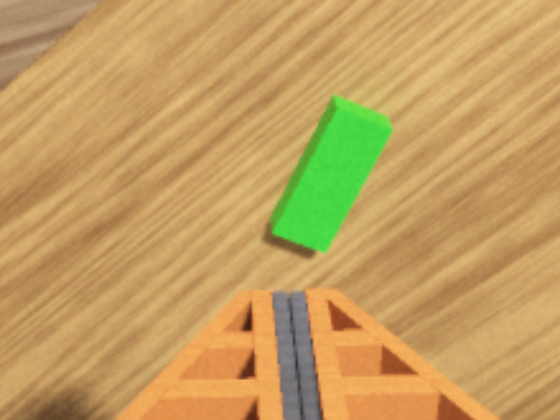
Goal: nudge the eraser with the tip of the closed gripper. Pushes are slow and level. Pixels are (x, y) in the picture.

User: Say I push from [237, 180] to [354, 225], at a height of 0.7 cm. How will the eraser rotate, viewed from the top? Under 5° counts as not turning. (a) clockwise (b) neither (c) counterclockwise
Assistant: c
